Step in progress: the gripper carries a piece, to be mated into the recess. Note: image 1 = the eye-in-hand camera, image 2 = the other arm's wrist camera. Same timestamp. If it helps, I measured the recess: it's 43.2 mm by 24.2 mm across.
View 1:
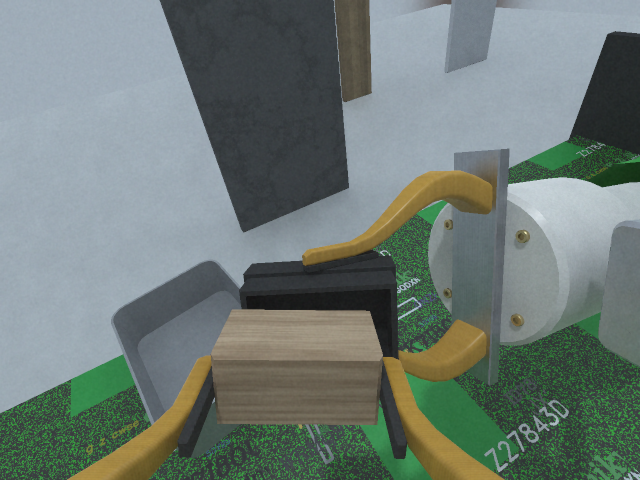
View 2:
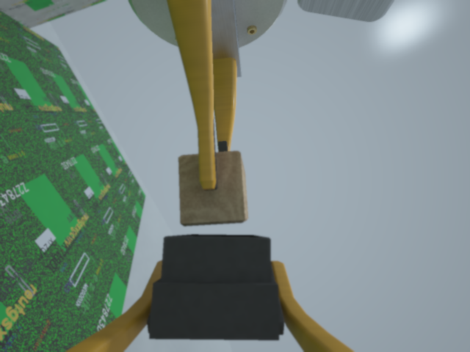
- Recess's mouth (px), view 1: (320, 329)
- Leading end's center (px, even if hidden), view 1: (301, 338)
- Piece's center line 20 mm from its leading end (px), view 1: (297, 385)
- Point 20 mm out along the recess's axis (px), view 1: (316, 367)
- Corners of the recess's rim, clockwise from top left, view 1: (245, 296), (390, 288), (392, 362), (255, 367)
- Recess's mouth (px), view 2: (221, 235)
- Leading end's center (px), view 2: (221, 223)
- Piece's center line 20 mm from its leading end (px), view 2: (218, 170)
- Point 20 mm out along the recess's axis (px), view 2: (222, 179)
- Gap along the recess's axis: 4 mm
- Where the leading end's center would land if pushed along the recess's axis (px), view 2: (220, 235)
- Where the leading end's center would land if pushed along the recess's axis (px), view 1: (302, 331)
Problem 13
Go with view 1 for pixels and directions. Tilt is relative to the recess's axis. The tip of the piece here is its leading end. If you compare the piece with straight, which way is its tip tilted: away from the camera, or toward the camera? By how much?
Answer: Toward the camera, 3 degrees
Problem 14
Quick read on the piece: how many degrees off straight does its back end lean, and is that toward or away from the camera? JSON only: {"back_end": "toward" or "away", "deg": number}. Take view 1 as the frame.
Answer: {"back_end": "away", "deg": 3}
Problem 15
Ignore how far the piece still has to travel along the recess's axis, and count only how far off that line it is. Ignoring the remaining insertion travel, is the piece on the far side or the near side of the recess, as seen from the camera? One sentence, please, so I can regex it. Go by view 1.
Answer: It is on the far side.
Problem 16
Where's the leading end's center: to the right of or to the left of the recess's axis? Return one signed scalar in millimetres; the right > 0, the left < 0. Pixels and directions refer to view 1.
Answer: -5
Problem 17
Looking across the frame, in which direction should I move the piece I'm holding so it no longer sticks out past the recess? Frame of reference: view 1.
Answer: To the right.
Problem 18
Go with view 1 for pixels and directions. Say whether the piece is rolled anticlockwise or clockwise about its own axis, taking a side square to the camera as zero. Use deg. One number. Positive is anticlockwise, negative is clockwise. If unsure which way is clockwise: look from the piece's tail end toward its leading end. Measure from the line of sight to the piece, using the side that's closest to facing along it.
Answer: +4
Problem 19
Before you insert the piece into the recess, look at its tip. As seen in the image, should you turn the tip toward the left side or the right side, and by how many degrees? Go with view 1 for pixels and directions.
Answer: The right side, 4 degrees
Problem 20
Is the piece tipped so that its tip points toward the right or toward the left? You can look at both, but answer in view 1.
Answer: Its tip points toward the left.
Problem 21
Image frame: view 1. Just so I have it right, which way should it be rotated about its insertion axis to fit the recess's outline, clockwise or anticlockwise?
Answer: Anticlockwise
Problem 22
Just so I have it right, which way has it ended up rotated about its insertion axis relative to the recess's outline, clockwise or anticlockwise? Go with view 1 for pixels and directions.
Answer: Clockwise
